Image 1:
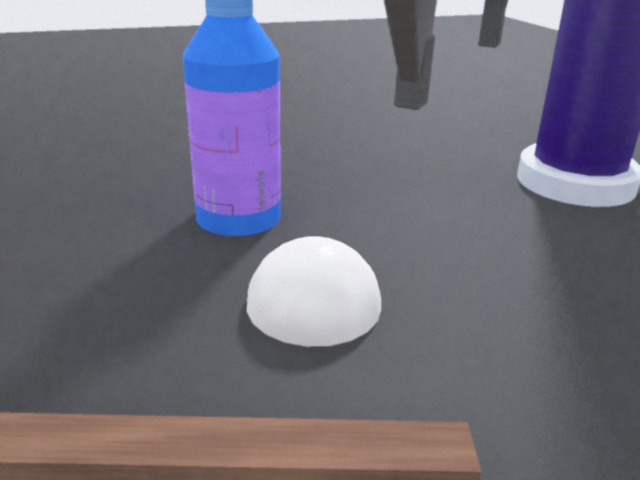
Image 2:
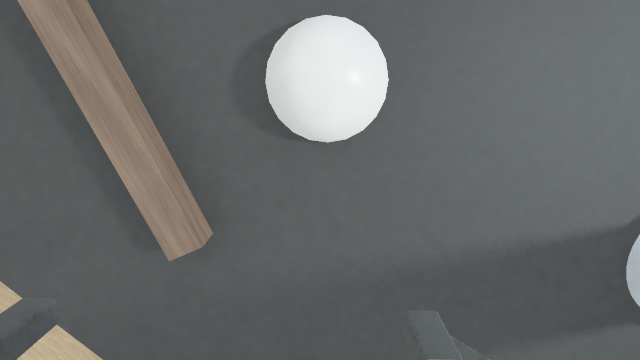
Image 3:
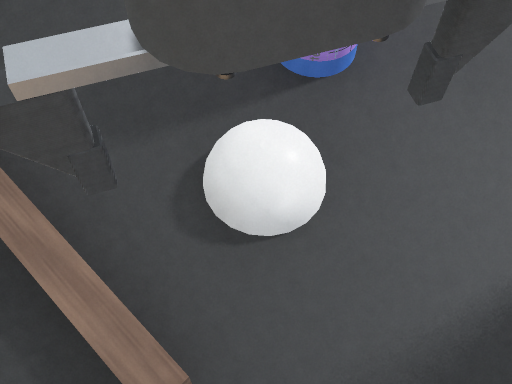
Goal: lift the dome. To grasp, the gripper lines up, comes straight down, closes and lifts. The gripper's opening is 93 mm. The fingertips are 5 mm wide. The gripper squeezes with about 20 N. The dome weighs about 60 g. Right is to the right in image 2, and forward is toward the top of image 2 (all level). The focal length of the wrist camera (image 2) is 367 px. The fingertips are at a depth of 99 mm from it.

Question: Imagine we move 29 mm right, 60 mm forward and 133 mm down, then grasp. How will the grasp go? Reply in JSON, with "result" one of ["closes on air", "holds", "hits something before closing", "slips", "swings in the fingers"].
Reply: {"result": "holds"}

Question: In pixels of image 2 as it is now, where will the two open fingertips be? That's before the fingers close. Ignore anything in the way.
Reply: (250, 89) and (408, 95)

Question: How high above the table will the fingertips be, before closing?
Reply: 7 mm

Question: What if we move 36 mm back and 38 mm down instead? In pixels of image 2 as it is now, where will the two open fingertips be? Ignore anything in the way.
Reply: (140, 339) and (377, 346)

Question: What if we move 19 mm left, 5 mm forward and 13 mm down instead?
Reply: (21, 272) and (331, 282)

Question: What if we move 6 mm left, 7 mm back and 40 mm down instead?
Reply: (119, 266) and (363, 274)
